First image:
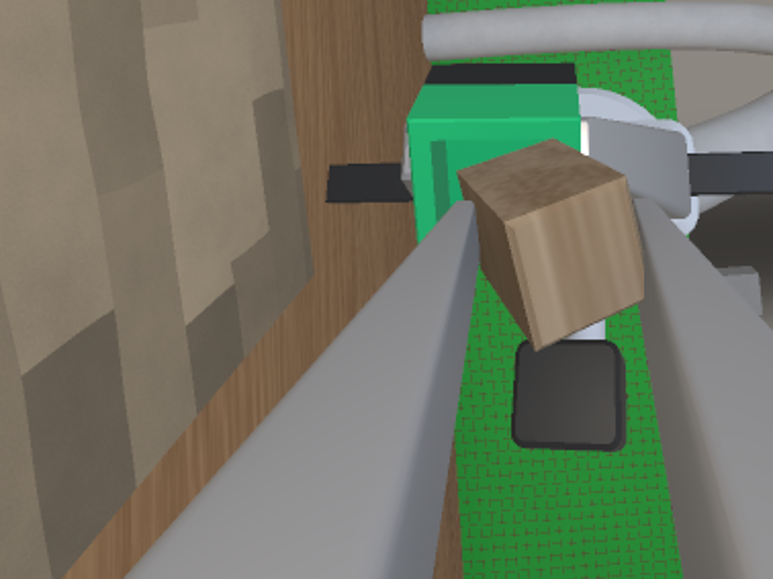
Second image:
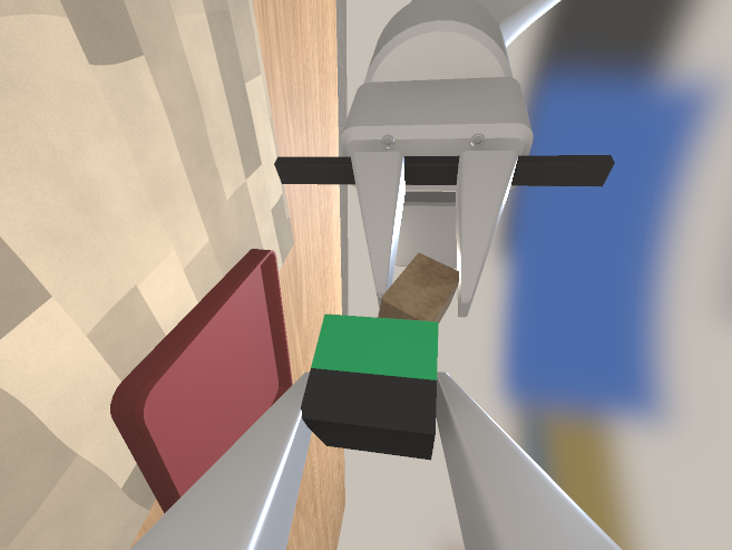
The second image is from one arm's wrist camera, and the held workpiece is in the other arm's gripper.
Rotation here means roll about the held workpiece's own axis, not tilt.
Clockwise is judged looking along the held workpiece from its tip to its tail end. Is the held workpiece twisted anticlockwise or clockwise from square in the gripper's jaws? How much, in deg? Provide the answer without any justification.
Clockwise, 13°
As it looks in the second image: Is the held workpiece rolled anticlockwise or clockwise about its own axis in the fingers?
Clockwise
